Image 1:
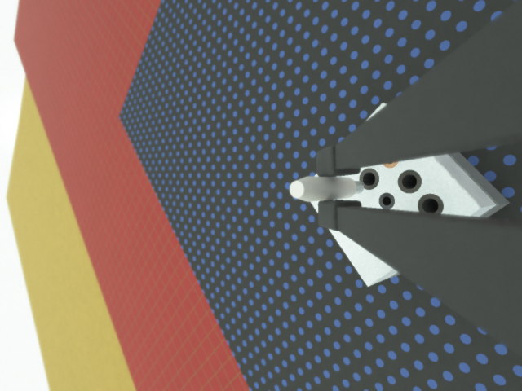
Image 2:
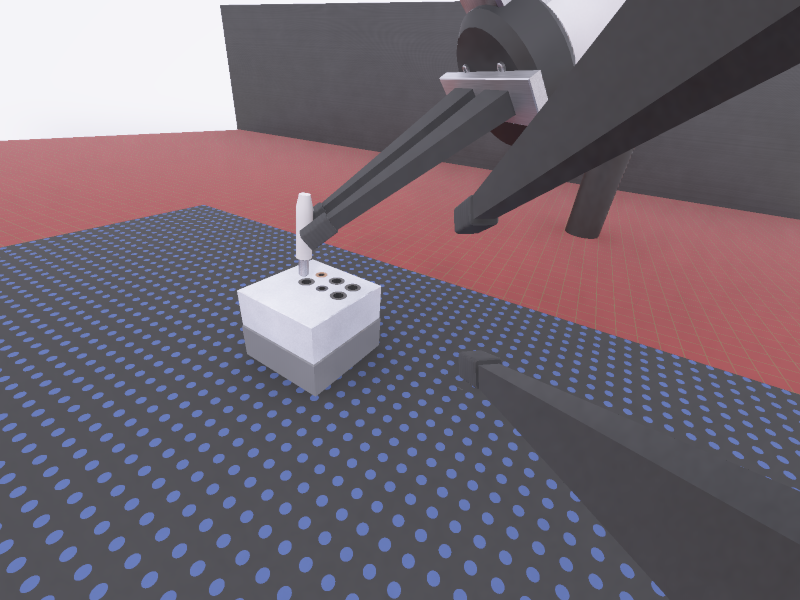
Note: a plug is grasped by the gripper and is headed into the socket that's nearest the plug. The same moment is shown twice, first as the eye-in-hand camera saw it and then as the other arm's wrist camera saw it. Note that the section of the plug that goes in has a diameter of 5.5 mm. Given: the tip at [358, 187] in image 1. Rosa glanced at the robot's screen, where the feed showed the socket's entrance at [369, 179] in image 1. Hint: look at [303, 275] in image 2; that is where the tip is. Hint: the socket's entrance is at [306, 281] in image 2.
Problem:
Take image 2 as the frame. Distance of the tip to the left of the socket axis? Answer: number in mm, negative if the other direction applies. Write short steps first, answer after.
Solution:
Tip at [303, 275], socket at [306, 281]
Gap along the axis ≈ 6.3 mm
Pushed straight in, it lands at [304, 284]
Its miss has a component of 2.4 px left
Scale that way ≈ 1.8 px/mm
Offset = 2.4 / 1.8 = 1.3 mm
So: +1.3
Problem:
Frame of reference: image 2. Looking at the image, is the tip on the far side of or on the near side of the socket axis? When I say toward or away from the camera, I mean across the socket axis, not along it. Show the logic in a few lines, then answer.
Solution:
Image 2: tip at [303, 275], socket at [306, 281]
Image 1: tip at [358, 187], socket at [369, 179]
Let g be the gap along the axis, d the offset away from image 2's camera, and s the offset to the right in image 2
s ≈ -1.3 mm
In image 2 it looks 3.9 mm out along the axis: 0.89 g + 0.46 d = 3.9
In image 1 it looks 3.6 mm across the axis (down is positive): -1.0 d = 3.6
Solving: g = 6.2 mm, d = -3.6 mm
So: Near side
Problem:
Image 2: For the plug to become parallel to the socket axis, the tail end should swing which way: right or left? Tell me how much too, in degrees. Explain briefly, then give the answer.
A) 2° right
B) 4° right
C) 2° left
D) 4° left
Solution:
Tip at [303, 275]
30 mm back along its center line: [304, 223]
If it were straight, that would be at [300, 223]
The difference has a component of 4.2 px right
At about 2.0 px/mm, that's 4.2 / 2.0 = 2.1 mm
Its tail end leans asin(2.1 / 30) = 4° that way, so its tip points left
So: D
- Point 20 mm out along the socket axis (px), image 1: [343, 178]
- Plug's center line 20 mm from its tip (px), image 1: [335, 188]
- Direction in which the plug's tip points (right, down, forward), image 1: [0.65, -0.03, 0.76]
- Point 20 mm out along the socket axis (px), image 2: [304, 249]
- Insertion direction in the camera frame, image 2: [-0.08, 0.86, 0.50]
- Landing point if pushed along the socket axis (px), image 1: [365, 187]
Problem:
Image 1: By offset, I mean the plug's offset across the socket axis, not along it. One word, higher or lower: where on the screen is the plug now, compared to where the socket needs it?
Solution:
lower
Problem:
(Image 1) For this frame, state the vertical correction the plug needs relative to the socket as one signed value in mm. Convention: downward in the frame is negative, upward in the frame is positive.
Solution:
+3.6 mm
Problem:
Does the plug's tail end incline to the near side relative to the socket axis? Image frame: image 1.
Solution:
Yes
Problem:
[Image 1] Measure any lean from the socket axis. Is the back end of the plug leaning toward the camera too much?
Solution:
Yes
